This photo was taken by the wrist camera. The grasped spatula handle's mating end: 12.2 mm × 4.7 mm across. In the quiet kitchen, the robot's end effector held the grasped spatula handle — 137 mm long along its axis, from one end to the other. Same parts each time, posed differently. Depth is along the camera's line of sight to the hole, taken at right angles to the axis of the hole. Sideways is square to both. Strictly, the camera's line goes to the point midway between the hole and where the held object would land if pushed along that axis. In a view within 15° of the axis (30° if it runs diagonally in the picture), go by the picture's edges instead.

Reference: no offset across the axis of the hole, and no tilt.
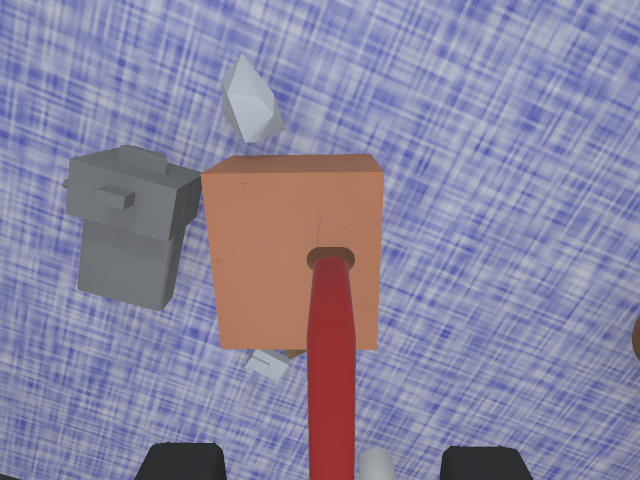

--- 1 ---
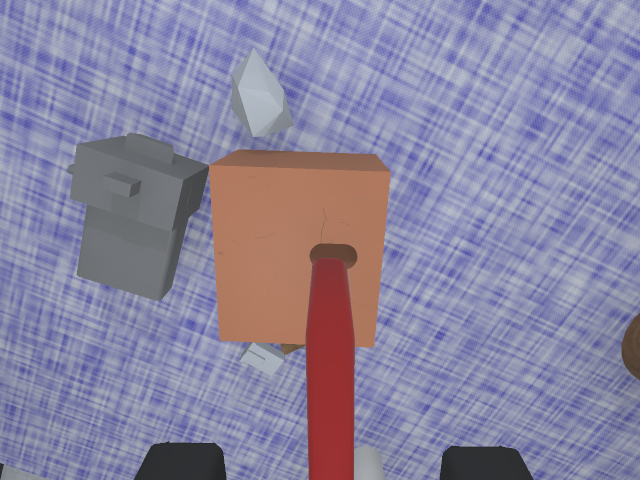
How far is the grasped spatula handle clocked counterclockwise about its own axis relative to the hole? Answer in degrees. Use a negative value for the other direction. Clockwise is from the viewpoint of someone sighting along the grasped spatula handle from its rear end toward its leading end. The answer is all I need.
0

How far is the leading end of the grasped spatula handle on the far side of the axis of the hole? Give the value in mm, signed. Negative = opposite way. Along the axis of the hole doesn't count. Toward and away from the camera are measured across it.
+0.8
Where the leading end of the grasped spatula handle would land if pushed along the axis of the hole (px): (329, 258)

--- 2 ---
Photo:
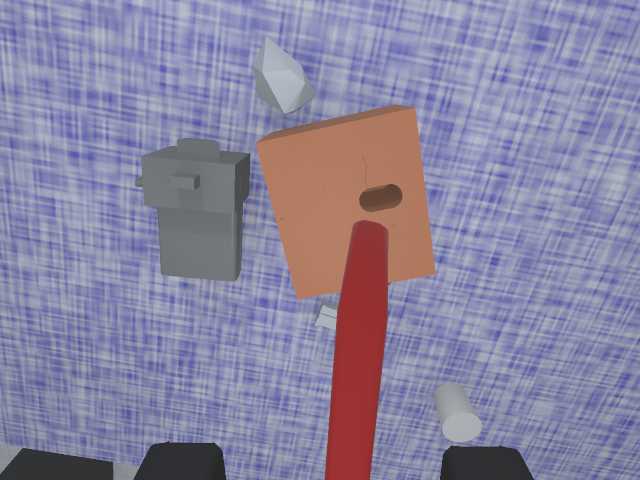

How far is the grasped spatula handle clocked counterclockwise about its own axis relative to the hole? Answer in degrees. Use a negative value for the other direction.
-22
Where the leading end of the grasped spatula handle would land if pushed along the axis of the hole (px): (364, 204)

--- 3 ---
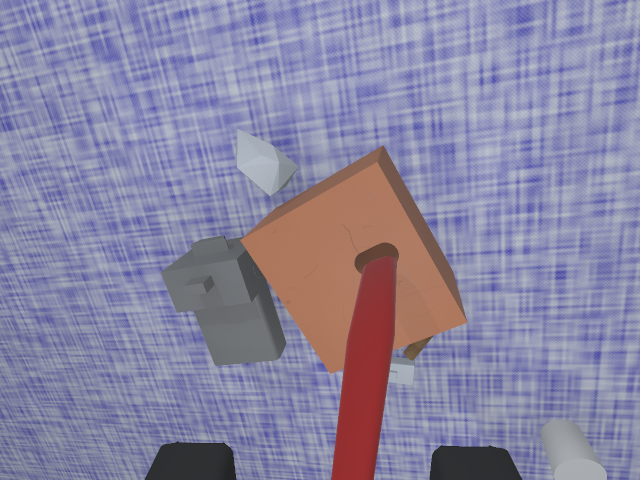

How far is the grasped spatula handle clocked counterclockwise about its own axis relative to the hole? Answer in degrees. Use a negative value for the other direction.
-7

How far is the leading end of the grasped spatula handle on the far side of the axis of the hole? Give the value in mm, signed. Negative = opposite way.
-2.5
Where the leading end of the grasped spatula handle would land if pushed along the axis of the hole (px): (381, 254)

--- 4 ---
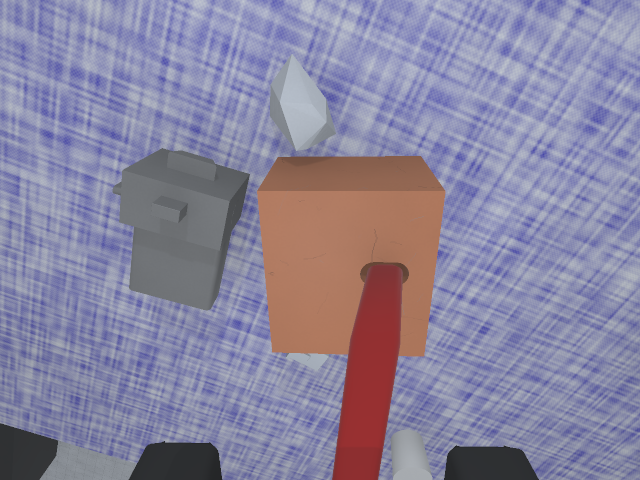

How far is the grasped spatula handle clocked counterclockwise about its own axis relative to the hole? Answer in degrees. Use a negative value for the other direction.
+3

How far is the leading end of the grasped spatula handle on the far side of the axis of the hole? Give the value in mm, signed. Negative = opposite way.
-3.2
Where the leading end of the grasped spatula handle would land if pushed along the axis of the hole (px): (385, 266)

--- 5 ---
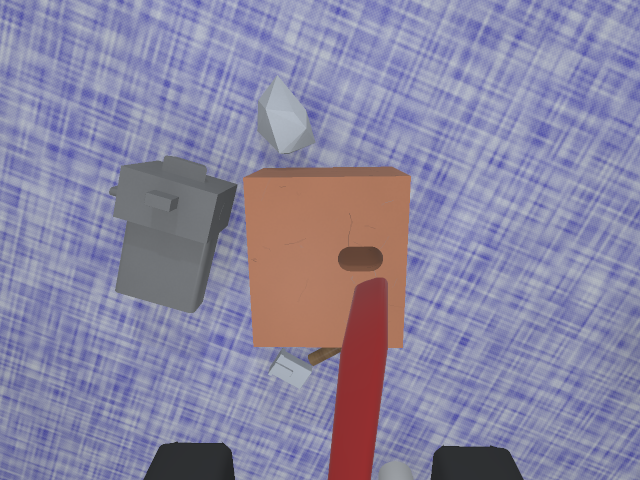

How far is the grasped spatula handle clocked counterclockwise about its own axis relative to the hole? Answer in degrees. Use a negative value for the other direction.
+22

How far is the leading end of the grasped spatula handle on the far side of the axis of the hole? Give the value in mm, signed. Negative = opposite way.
+6.1
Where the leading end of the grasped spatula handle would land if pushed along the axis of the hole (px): (368, 272)

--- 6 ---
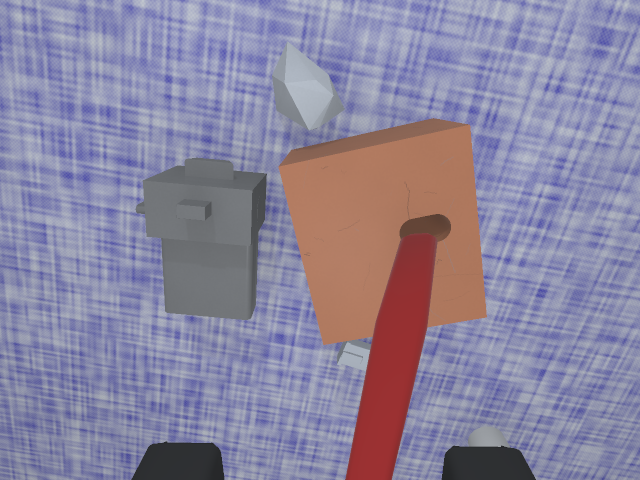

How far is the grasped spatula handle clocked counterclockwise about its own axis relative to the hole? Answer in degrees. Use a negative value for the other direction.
-1

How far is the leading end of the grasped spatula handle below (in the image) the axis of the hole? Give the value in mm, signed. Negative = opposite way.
+1.7
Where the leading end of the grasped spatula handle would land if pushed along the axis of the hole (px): (418, 235)

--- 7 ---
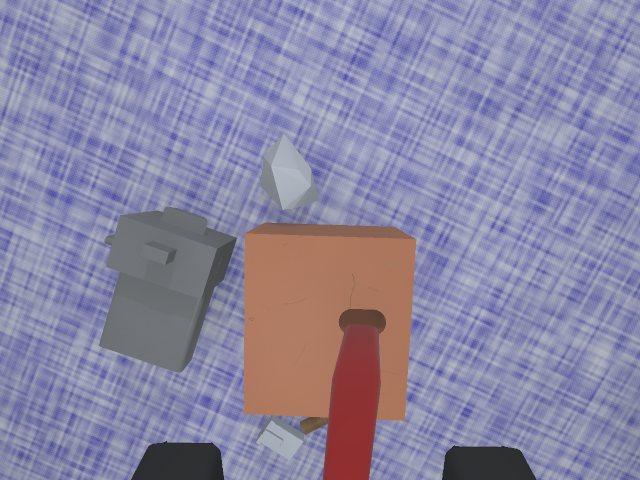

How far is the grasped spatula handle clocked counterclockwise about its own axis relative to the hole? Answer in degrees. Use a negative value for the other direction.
-1

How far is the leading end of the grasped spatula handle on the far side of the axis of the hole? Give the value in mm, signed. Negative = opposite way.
+2.1
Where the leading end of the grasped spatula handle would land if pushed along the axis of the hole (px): (361, 328)
